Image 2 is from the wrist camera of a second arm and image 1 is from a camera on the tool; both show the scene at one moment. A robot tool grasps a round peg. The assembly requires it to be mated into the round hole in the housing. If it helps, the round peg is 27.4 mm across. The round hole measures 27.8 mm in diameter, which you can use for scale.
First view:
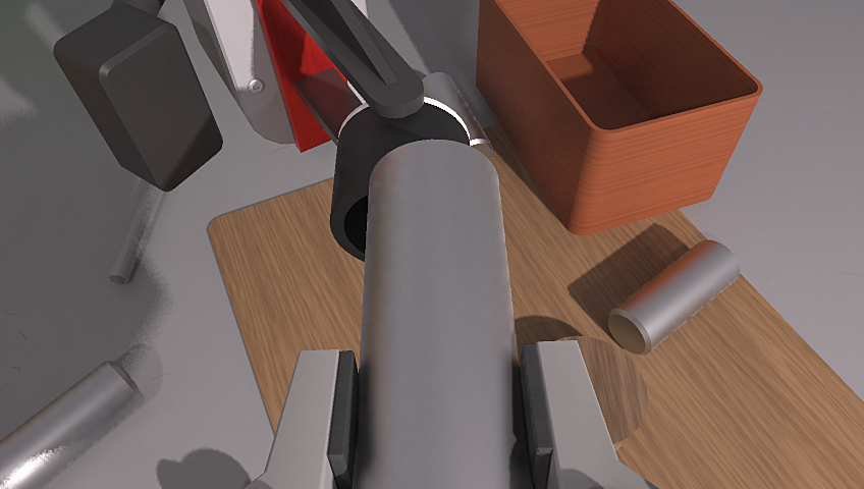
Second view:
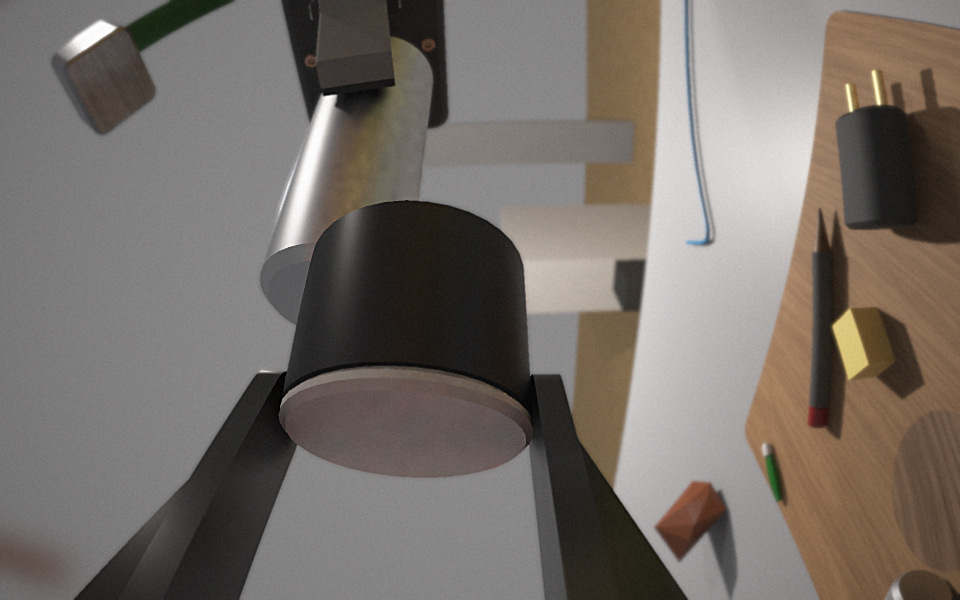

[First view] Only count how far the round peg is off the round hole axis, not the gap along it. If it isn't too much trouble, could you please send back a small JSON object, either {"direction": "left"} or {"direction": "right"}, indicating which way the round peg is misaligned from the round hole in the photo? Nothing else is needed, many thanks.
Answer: {"direction": "right"}

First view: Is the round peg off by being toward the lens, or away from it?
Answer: Toward the lens, 16 mm.
